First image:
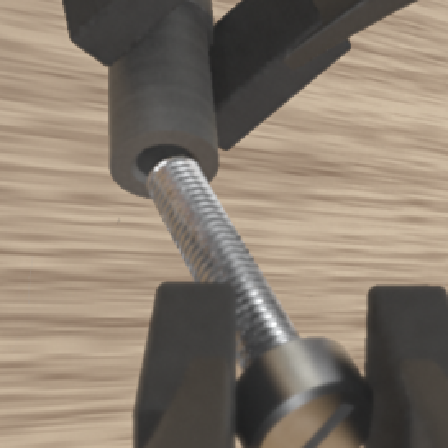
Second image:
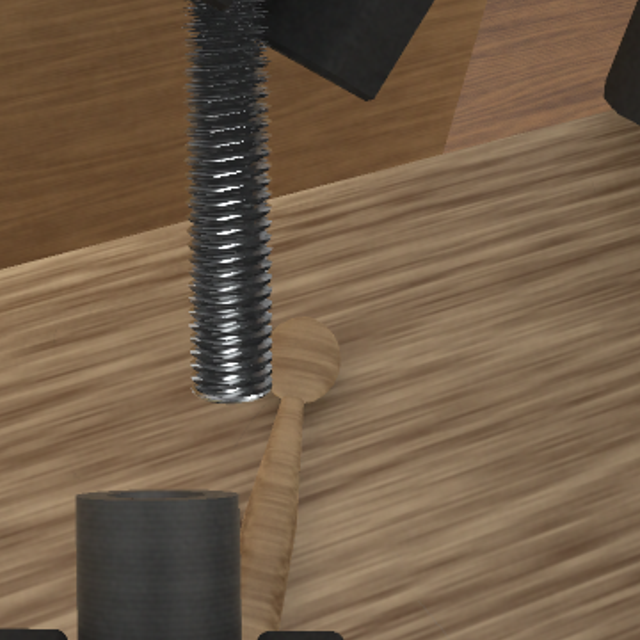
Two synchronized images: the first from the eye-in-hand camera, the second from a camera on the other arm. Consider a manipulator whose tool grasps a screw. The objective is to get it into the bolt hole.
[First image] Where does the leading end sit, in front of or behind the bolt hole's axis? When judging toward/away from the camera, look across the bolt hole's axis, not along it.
In front
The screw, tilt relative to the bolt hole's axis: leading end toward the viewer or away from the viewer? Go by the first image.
Away
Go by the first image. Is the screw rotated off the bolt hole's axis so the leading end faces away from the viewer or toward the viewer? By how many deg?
12 degrees away
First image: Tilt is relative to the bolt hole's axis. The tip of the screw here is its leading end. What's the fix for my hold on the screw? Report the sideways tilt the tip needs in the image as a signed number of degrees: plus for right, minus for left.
17°
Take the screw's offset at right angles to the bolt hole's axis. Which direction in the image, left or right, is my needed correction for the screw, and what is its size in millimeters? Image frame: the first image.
Left, 1.1 mm
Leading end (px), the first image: [172, 178]
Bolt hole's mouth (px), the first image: [164, 166]
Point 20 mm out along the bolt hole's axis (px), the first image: [170, 278]
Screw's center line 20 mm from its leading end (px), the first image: [226, 274]
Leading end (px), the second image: [231, 391]
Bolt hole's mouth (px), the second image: [156, 494]
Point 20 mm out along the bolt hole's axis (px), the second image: [153, 300]
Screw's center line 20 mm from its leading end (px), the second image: [228, 184]
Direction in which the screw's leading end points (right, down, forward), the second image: [0.05, 0.95, 0.32]
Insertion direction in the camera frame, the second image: [0.01, 1.00, -0.04]
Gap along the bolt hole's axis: 1.04 cm
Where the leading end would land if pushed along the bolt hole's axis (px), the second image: [233, 498]
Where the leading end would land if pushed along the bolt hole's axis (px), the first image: [169, 122]
